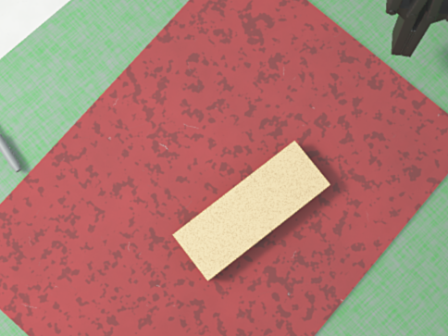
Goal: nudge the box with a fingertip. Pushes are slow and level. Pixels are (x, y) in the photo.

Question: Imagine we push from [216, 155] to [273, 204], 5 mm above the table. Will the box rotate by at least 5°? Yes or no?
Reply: Yes
